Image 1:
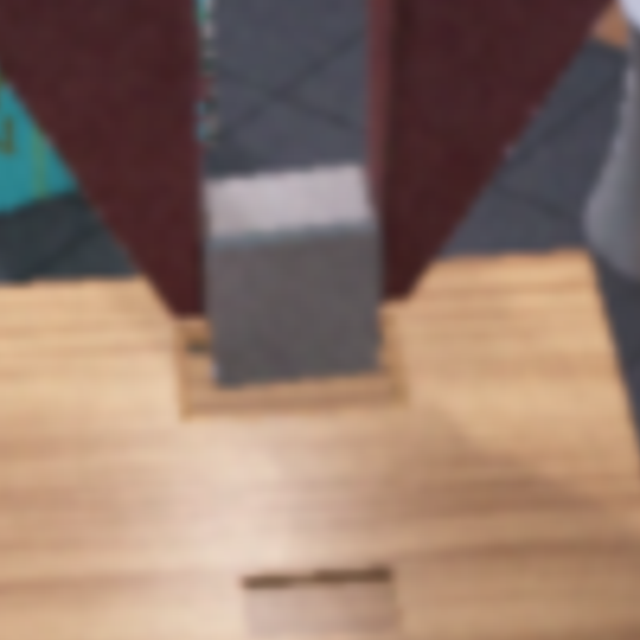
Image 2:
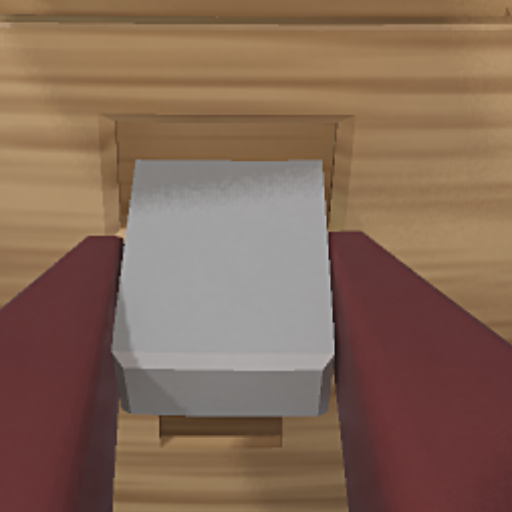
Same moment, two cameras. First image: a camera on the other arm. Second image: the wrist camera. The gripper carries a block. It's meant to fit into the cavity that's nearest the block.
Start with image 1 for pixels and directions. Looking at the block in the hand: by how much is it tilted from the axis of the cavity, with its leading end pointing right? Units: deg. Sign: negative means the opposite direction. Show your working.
Leading end at [292, 356]
20 mm back along its center line: [287, 224]
If it were straight, that would be at [291, 200]
The difference has a component of 4.4 px left
At about 9.97 px/mm, that's 4.4 / 9.97 = 0.4 mm
Its back end leans asin(0.4 / 20) = 1° that way, so its leading end points right
Final answer: 1
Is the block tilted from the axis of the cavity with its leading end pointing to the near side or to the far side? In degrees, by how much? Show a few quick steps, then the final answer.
Leading end at [292, 356]
20 mm back along its center line: [287, 224]
If it were straight, that would be at [291, 200]
The difference has a component of 21.2 px to the near side
At about 5.86 px/mm, that's 21.2 / 5.86 = 3.6 mm
Its back end leans asin(3.6 / 20) = 10° that way, so its leading end points to the far side
Final answer: far side, 10°
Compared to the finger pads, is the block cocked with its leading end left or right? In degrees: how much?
right, 2°
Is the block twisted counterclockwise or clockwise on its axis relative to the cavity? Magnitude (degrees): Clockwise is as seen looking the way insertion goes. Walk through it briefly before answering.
Across its leading end, its midline runs from [219, 364] to [364, 348]
Matched to the cavity, that would run from [219, 362] to [364, 349]
So it's rolled about 2° counterclockwise
Final answer: counterclockwise, 2°
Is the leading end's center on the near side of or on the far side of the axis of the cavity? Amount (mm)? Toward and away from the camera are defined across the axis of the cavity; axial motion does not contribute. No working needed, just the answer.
far side, 0.5 mm
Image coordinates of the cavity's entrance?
[289, 367]
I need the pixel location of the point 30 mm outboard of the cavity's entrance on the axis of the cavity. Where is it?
[288, 129]
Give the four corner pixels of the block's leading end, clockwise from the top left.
[216, 338], [360, 322], [369, 373], [223, 389]
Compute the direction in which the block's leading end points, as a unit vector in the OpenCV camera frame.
[0.09, 0.59, 0.80]
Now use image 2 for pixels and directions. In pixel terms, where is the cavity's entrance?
[225, 184]
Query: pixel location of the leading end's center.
[229, 187]
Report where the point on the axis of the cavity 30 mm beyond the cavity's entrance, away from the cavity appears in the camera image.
[231, 418]
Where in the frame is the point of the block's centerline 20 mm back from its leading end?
[224, 359]
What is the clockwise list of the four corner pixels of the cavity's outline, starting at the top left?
[114, 127], [338, 128], [329, 235], [120, 234]
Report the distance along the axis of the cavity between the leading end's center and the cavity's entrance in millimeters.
1.1 mm
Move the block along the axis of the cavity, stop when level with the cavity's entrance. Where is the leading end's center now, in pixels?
[229, 180]
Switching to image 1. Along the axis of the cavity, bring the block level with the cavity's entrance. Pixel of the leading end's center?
[292, 364]
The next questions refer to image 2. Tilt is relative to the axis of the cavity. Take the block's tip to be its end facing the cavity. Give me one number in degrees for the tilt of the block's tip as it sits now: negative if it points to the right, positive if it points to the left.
-2°
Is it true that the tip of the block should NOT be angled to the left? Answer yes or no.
no
